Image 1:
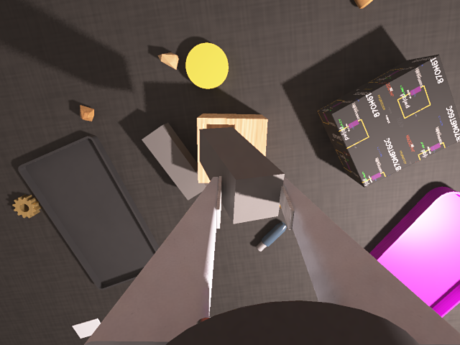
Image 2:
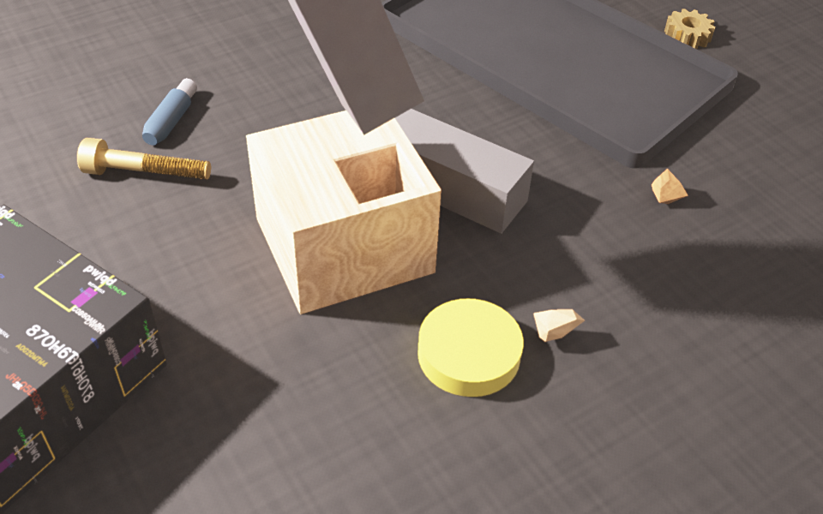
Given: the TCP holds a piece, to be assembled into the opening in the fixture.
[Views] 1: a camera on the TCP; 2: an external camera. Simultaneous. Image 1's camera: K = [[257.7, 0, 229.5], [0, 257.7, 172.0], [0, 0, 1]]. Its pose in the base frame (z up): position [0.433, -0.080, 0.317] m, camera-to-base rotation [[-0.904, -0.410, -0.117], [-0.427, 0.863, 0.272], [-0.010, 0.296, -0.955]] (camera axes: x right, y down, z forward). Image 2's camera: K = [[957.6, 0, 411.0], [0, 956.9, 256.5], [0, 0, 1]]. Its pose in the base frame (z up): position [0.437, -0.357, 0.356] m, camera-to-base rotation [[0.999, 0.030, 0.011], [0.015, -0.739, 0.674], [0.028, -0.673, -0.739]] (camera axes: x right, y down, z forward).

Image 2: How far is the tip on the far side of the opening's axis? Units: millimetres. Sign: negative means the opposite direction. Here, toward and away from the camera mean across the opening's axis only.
-3

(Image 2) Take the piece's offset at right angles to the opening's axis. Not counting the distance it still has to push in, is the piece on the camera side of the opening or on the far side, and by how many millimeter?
On the camera side, 3 mm.

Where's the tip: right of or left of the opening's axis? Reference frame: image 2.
right

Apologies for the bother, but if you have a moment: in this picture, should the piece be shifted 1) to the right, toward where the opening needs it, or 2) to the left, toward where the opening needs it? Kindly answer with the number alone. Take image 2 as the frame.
2

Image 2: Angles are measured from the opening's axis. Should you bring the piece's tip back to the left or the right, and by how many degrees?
The left, 22°

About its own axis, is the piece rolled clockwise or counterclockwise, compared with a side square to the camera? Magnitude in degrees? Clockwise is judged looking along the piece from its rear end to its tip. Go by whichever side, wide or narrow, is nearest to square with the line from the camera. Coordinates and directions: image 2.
7 degrees counterclockwise

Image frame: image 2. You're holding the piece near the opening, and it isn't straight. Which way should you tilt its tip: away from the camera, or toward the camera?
away

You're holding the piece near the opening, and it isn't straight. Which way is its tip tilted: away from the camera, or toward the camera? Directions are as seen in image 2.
toward
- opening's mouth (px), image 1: [218, 139]
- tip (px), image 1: [216, 144]
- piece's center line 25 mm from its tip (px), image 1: [224, 155]
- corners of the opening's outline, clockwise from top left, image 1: [203, 124], [234, 124], [233, 154], [203, 154]
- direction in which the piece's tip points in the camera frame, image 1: [-0.32, -0.44, 0.84]
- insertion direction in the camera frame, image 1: [0.01, -0.30, 0.96]
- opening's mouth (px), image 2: [378, 172]
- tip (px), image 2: [382, 102]
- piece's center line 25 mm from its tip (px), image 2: [359, 55]
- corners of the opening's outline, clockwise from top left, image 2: [335, 159], [396, 143], [422, 185], [359, 202]
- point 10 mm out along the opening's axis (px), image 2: [378, 156]
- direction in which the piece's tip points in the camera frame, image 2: [0.34, 0.65, 0.68]
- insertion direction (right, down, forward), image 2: [-0.03, 0.67, 0.74]
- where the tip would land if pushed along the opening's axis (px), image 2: [381, 177]
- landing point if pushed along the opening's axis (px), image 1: [218, 136]
